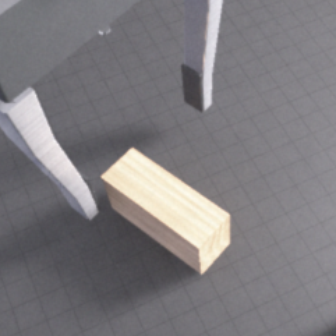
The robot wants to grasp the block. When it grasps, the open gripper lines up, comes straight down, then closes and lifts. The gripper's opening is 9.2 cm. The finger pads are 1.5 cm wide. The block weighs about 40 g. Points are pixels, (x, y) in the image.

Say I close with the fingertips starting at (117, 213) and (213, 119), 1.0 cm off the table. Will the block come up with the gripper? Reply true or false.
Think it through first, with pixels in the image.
Way in: clear.
The fingers overlap it by 2.4 cm from their tips.
Width at the pads: 3.1 cm
Once gripped, the pads press on it about 10° from head-on.
Weight: about 40 g
Center of mass: (167, 211), 2.6 cm horizontally from the middle of where it's gripped
The pads can hold that.
Answer: true
